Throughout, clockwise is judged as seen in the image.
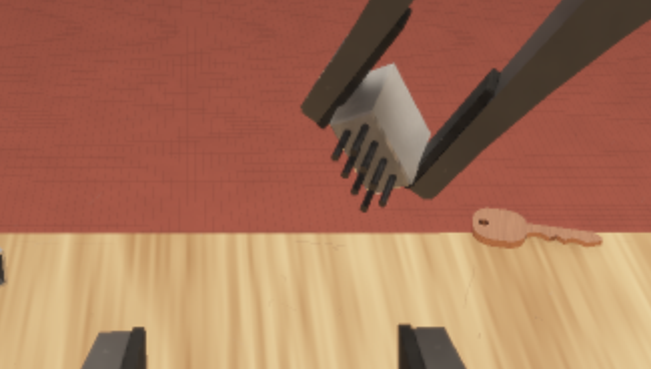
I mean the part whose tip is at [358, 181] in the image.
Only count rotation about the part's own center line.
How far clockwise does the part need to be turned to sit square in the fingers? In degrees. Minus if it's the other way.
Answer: -30

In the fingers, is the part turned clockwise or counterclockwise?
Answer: Clockwise
